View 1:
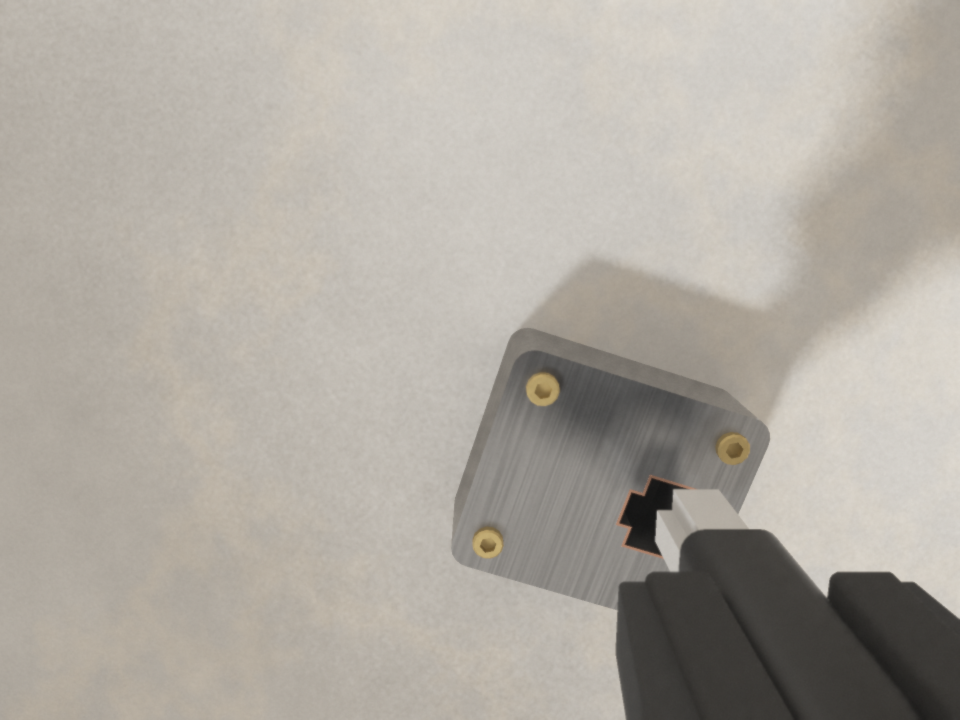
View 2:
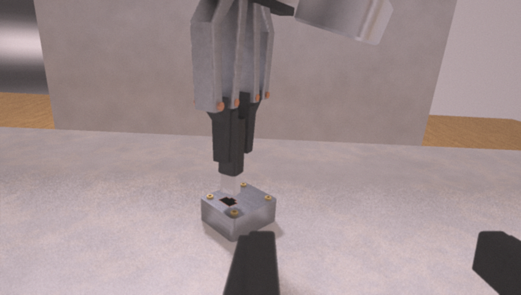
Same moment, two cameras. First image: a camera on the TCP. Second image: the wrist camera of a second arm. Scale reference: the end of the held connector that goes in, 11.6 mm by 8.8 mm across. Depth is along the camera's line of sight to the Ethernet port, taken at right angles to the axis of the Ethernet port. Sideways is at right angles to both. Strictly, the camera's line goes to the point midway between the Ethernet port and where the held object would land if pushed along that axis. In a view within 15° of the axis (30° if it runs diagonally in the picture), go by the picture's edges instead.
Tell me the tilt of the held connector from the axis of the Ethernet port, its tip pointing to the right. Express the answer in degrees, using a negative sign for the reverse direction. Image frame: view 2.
0
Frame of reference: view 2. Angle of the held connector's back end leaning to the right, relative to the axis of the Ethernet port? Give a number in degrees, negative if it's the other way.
0
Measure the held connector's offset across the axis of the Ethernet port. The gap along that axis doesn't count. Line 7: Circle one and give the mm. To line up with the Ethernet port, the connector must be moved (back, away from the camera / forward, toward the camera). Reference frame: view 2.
Back, away from the camera, 4 mm
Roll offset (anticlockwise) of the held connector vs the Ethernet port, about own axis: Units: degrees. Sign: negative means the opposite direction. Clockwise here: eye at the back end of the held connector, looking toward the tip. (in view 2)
18
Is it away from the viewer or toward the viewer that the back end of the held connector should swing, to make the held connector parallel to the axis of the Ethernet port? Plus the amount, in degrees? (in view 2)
0°
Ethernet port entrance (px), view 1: (659, 517)
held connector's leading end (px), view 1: (692, 525)
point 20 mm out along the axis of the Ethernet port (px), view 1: (693, 583)
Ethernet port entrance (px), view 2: (227, 201)
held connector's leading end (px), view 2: (230, 192)
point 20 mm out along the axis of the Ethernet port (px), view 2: (228, 175)
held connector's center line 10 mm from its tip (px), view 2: (230, 178)
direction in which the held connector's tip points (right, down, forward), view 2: [-0.06, 0.94, 0.32]
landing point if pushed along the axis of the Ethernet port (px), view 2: (230, 204)
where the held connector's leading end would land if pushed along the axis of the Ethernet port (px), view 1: (676, 498)
